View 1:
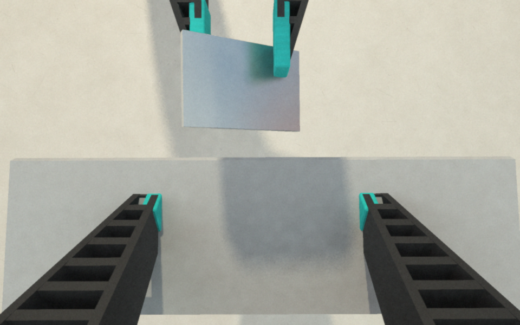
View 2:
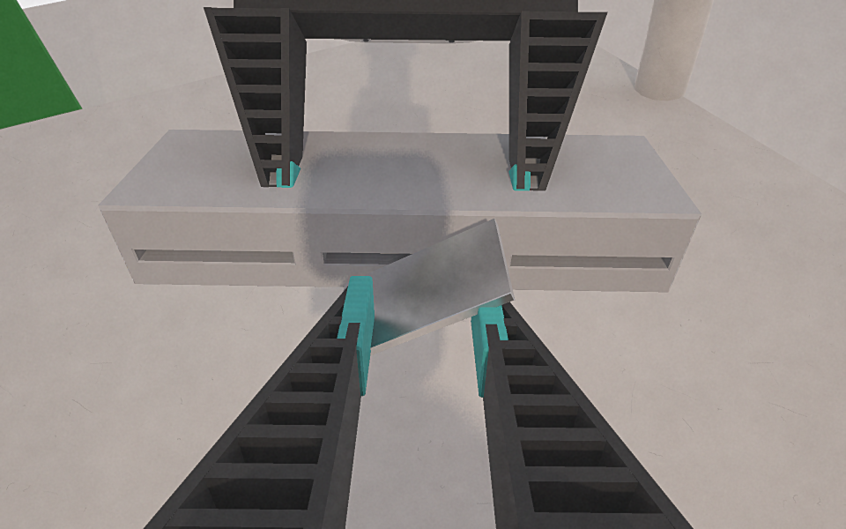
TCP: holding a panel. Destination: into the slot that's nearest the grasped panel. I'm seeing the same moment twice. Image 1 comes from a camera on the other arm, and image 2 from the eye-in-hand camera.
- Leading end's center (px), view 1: [246, 129]
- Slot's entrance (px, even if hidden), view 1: [260, 160]
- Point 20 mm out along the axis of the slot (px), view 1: [260, 116]
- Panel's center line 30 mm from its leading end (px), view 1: [245, 56]
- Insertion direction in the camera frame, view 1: [0.00, 1.00, -0.07]
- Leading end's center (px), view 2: [418, 255]
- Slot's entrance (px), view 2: [402, 260]
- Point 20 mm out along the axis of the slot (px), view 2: [399, 300]
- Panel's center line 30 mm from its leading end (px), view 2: [416, 318]
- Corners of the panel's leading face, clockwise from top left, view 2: [345, 283], [494, 217], [497, 224], [349, 289]
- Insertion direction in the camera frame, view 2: [0.02, -0.63, 0.77]
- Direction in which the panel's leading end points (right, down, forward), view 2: [0.01, -0.57, 0.82]
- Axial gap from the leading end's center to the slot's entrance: 12 mm
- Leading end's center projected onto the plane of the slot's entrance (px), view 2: [419, 232]
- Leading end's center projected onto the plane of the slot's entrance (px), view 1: [246, 158]
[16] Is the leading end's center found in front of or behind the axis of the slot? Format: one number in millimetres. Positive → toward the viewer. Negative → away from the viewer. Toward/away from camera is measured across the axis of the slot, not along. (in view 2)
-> 12
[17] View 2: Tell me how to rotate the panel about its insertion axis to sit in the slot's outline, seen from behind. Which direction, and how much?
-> Clockwise, 28 degrees
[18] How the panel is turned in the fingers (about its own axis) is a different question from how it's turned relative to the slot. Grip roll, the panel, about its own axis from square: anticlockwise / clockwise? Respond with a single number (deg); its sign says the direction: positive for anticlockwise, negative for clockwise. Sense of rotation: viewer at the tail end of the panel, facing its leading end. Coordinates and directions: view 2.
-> 28
